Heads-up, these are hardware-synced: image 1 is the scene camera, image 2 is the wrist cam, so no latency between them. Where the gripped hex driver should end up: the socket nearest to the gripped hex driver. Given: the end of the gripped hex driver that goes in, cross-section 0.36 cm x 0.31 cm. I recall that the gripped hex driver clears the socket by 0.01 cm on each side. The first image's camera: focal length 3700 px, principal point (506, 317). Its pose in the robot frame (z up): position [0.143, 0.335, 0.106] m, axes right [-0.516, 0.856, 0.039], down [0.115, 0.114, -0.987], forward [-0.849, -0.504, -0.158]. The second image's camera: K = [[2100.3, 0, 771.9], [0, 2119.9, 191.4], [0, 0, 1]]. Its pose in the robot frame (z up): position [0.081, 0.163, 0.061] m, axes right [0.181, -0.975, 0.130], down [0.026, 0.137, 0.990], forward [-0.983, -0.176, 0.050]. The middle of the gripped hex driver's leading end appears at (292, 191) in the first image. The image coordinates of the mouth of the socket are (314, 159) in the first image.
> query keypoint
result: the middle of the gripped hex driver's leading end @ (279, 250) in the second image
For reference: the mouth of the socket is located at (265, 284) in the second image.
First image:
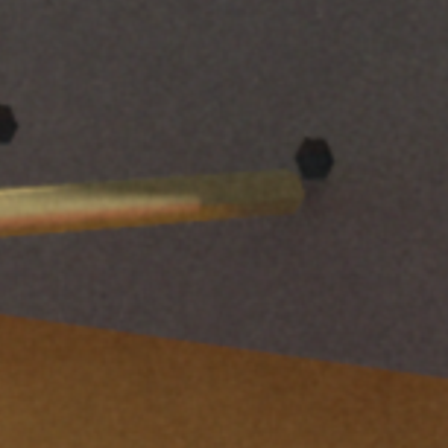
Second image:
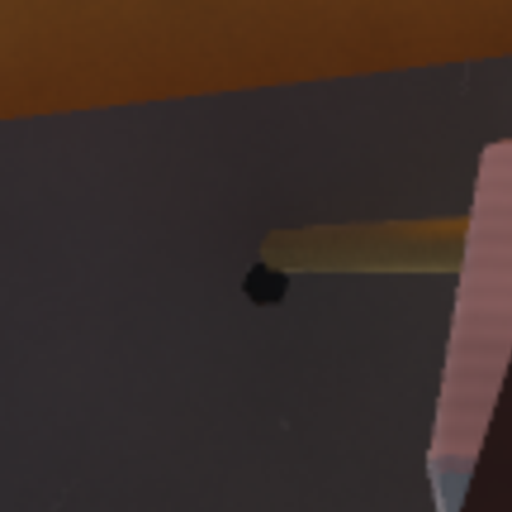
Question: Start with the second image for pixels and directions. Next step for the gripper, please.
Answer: Tilt the gripped hex driver's tail end 19° left and 3° toward the bottom of the picture, pivoting on its tip. Turn it 10° counterclockwise, as seen from its tail end. Shift the gripped hex driver 1.2 mm left and 2.8 mm toward the bottom of the picture. Then guide it straight in.
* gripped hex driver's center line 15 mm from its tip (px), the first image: (132, 202)
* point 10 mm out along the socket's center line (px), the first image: (240, 169)
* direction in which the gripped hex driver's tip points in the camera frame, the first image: [0.77, -0.08, 0.63]
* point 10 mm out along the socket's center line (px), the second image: (258, 293)
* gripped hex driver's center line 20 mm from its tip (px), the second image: (359, 247)
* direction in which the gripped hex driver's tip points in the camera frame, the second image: [-0.50, 0.03, 0.87]
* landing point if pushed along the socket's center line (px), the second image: (280, 249)
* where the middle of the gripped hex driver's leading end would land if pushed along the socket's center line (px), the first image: (297, 190)
